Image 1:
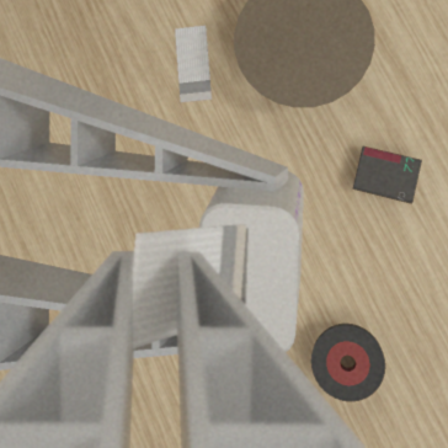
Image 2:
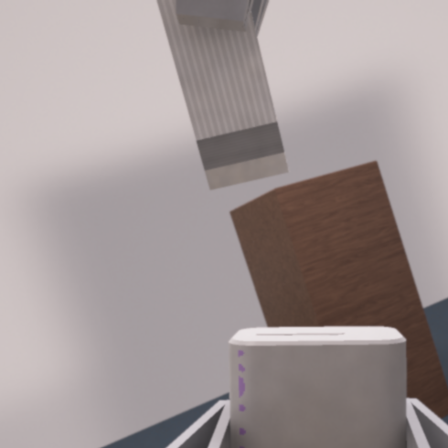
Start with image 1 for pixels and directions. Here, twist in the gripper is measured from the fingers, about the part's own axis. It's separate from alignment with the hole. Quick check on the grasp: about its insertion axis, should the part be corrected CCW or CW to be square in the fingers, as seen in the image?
CCW
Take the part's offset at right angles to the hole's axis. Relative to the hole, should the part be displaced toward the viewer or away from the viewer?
Away from the viewer
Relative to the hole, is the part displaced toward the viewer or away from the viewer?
Toward the viewer
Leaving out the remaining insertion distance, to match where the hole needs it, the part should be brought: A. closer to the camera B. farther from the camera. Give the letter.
B
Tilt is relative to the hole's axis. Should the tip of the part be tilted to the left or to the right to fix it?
The tip should be tilted to the left.
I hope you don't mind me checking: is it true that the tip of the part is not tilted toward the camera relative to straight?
Yes
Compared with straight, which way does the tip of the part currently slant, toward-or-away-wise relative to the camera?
Away from the camera
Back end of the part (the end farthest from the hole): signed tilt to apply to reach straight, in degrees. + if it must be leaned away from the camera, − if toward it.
8°
